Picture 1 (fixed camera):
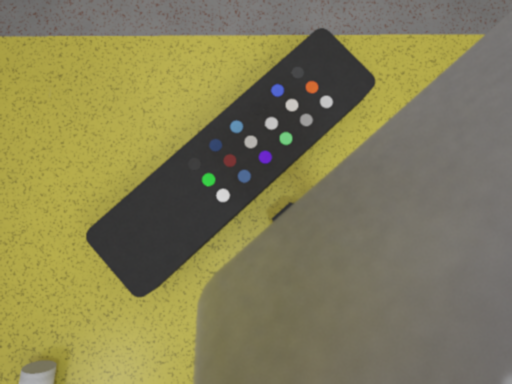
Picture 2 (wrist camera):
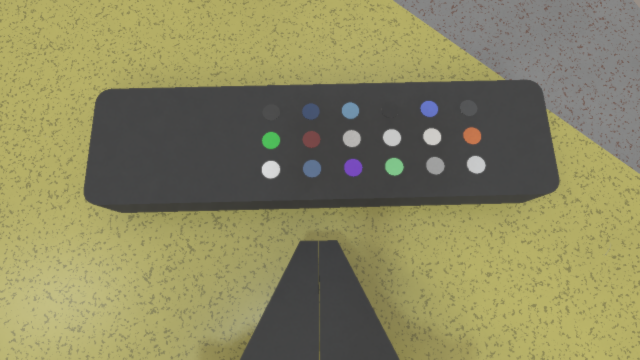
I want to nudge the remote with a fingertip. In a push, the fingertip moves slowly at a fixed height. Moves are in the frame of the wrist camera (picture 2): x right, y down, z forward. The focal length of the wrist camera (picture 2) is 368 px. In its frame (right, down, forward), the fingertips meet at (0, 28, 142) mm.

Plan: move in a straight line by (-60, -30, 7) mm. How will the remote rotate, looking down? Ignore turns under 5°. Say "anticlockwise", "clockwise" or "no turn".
clockwise
